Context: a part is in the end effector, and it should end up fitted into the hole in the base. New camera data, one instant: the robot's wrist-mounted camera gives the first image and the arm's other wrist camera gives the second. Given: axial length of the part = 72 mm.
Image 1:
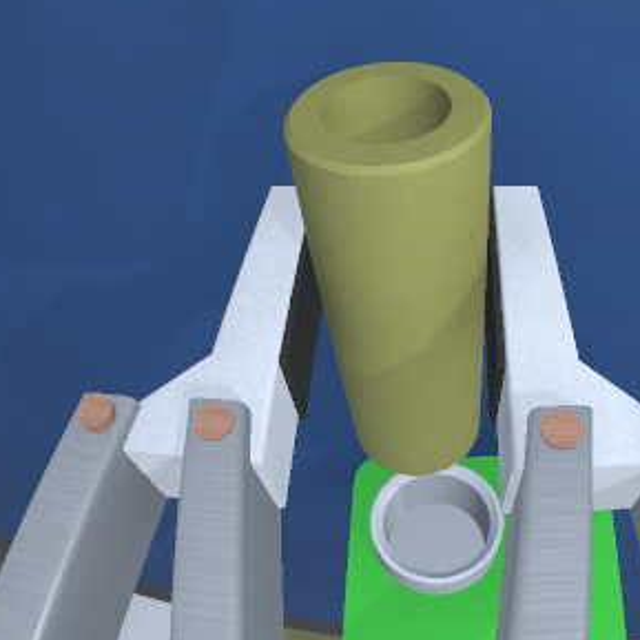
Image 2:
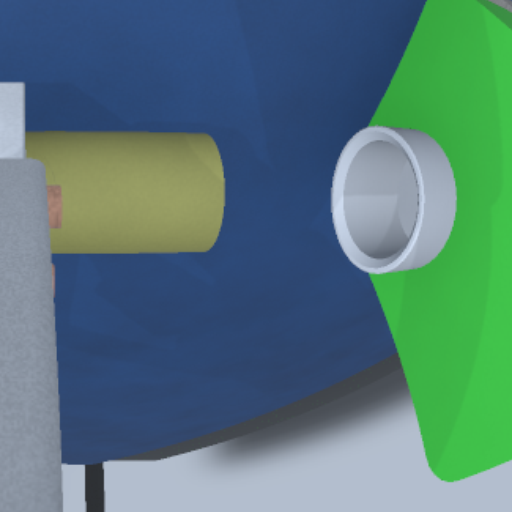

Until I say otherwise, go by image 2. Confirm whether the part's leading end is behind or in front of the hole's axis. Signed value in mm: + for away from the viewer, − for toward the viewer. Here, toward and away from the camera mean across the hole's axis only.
7
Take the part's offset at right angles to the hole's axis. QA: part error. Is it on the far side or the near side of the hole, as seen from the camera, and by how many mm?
Far side, 7 mm
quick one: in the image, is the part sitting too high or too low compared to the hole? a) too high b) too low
a
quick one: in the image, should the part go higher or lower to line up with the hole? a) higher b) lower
b
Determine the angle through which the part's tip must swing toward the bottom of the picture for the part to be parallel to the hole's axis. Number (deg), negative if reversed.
0
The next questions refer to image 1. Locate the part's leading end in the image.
(417, 420)
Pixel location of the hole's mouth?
(436, 519)
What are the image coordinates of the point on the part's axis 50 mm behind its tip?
(398, 239)
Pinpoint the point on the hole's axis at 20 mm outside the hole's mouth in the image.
(436, 490)
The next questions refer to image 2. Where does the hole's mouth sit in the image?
(371, 199)
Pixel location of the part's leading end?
(202, 192)
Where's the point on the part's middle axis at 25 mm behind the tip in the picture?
(86, 192)
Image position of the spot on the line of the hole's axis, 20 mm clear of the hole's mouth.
(308, 200)
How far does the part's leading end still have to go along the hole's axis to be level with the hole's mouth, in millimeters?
43 mm
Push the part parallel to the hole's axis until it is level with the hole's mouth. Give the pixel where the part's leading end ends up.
(354, 192)
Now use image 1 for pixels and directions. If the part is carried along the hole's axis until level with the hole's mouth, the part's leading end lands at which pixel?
(421, 498)
